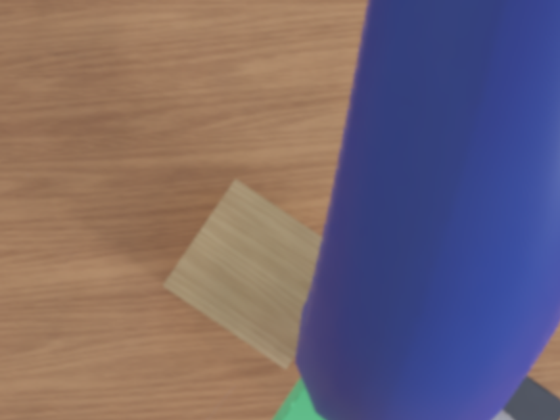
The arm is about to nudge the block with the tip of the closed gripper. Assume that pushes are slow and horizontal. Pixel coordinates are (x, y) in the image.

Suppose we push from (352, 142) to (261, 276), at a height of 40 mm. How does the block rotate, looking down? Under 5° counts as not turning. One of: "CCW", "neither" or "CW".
neither
